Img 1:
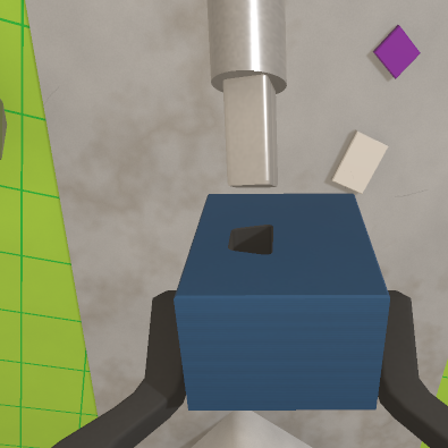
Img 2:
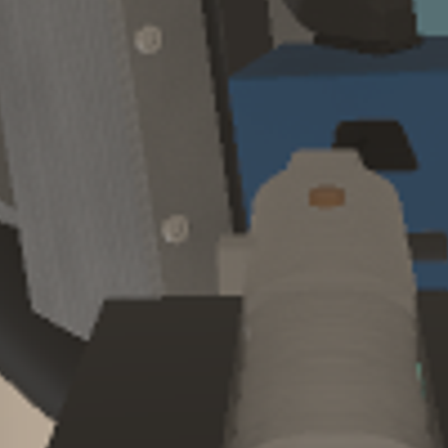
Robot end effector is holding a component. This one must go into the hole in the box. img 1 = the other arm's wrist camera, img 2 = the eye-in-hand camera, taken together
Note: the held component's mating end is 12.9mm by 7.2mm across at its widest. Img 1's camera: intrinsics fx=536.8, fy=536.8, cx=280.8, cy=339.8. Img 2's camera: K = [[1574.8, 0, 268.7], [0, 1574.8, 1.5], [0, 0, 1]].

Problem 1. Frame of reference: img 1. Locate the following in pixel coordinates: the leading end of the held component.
(253, 186)

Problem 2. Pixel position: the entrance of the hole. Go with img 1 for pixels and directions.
(251, 238)

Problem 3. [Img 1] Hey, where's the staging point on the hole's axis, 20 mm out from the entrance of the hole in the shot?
(247, 123)

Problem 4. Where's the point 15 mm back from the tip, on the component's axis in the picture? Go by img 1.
(249, 89)

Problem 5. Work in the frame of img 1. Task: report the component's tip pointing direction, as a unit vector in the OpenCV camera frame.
[0.02, 0.97, 0.23]

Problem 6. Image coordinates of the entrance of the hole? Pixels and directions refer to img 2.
(371, 146)

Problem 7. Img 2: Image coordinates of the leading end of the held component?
(325, 174)

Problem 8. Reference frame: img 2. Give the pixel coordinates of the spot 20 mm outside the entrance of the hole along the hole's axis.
(323, 190)

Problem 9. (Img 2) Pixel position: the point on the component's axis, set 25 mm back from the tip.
(327, 228)

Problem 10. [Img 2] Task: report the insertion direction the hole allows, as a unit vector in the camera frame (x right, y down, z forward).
[0.37, -0.21, 0.90]

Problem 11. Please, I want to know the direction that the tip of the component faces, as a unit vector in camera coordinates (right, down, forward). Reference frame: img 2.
[0.03, -0.15, 0.99]

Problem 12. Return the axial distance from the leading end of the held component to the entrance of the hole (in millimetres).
11

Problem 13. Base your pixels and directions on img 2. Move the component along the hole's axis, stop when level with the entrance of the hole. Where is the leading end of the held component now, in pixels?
(351, 152)

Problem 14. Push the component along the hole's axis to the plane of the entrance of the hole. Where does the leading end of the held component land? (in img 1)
(255, 246)

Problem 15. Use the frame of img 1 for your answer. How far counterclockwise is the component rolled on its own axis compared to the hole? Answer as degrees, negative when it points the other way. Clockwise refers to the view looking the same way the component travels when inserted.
-5.6

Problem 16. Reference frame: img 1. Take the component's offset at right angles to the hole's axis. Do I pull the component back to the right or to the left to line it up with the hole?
left

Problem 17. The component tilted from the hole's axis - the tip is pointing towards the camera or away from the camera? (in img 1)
towards

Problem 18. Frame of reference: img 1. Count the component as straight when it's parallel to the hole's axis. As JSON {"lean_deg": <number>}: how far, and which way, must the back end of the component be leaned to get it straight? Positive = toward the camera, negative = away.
{"lean_deg": 20.6}

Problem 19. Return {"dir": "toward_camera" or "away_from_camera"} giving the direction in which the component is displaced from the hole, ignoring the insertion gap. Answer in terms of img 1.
{"dir": "toward_camera"}

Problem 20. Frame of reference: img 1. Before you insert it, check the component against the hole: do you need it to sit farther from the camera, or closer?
Farther

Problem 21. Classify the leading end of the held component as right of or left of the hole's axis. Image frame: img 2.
left

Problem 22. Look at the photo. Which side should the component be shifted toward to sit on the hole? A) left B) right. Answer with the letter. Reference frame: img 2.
B

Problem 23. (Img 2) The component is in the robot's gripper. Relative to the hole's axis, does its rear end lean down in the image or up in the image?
up
